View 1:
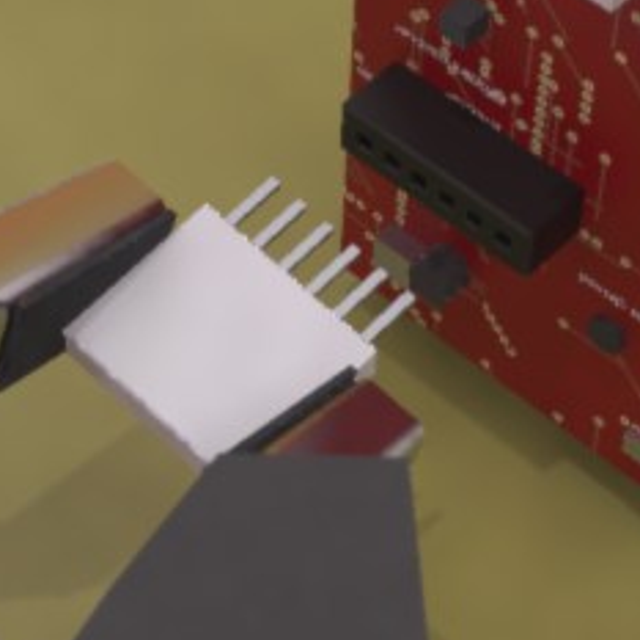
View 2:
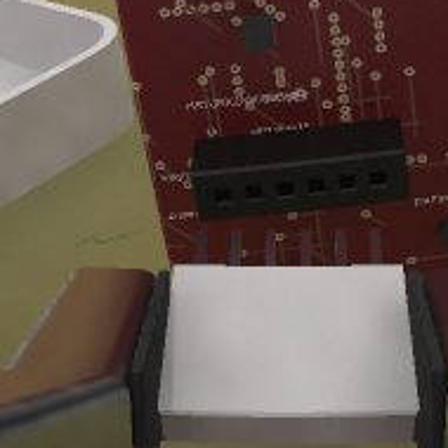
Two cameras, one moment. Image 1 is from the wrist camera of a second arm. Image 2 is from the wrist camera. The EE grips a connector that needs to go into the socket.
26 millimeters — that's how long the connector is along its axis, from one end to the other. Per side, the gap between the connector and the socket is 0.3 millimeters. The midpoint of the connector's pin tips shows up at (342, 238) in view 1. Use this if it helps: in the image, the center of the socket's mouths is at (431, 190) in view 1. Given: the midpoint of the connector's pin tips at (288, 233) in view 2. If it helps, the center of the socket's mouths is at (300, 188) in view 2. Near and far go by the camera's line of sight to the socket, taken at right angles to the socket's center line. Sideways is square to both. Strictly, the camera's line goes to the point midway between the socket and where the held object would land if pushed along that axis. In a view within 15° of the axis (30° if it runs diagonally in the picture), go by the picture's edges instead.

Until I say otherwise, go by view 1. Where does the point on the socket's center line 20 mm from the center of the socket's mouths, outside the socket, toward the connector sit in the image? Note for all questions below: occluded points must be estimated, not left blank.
(290, 308)
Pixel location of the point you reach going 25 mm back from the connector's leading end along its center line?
(155, 411)
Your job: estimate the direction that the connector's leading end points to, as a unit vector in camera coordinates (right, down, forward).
[0.71, -0.61, 0.35]
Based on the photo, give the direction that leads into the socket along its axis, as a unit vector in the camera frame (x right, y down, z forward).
[0.70, -0.54, 0.47]
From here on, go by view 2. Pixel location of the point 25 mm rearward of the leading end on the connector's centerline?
(288, 421)
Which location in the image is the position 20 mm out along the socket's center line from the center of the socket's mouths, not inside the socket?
(302, 295)
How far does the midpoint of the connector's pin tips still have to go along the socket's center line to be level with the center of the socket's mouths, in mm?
11.5 mm
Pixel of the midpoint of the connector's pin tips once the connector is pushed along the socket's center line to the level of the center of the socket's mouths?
(288, 176)
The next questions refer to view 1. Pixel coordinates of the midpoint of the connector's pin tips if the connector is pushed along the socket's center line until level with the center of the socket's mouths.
(423, 172)
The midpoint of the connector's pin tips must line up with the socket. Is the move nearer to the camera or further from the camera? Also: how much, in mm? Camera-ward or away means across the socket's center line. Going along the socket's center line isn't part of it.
further, 1.1 mm
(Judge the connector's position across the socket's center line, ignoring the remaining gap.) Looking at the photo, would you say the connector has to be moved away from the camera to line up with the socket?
Yes
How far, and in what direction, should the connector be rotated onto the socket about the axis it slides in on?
7 degrees counterclockwise
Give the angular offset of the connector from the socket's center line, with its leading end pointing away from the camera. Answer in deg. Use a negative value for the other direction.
-8
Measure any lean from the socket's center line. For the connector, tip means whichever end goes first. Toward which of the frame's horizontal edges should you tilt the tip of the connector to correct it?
Toward the bottom edge
